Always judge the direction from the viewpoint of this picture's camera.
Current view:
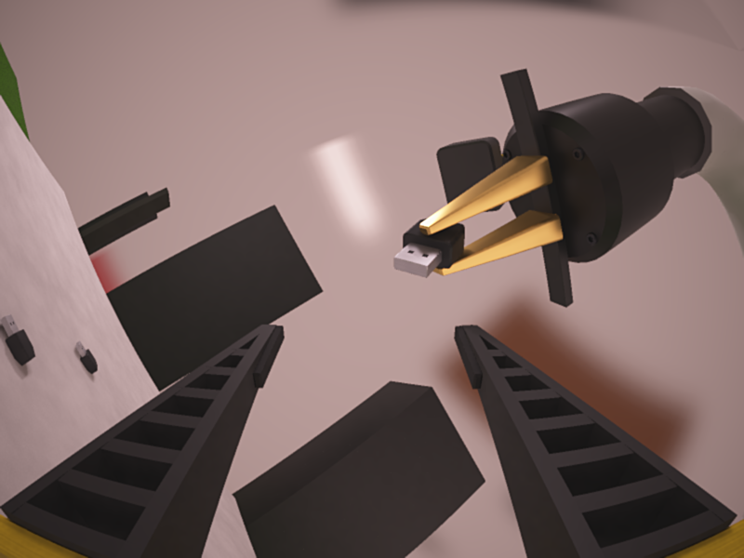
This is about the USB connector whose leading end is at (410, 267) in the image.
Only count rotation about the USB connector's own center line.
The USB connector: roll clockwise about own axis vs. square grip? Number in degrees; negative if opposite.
+19.5
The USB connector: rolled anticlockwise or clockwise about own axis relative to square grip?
Clockwise
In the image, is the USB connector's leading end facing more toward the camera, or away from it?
Toward
